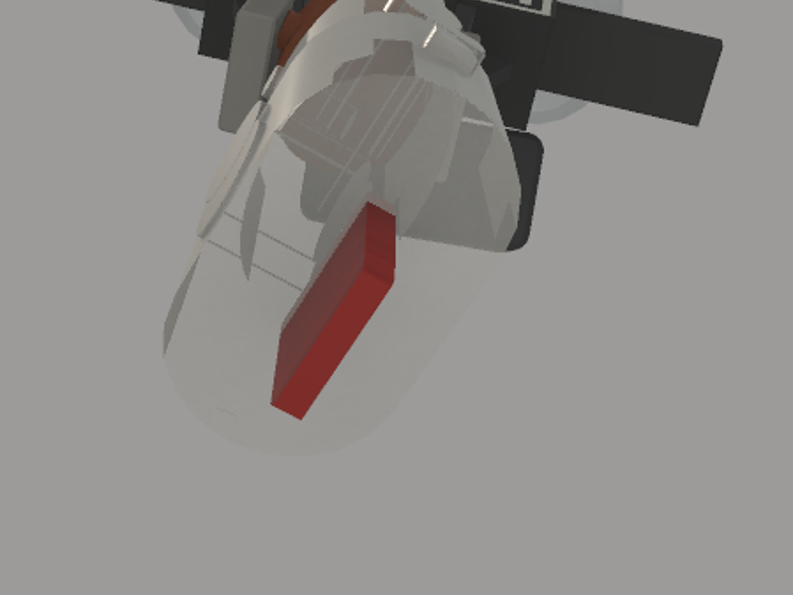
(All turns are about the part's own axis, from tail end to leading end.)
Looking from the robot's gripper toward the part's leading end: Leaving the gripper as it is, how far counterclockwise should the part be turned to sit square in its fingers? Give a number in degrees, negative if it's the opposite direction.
-19
